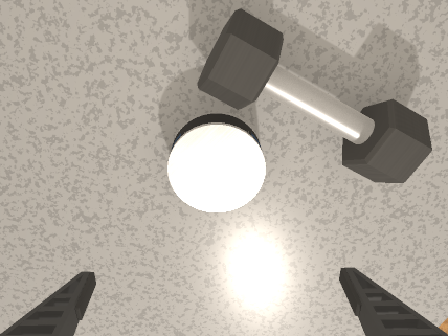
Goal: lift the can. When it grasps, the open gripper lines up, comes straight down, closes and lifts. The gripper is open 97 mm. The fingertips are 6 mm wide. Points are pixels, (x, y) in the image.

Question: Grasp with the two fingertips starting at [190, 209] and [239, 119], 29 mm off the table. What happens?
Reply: It's held firmly, and lifts cleanly.
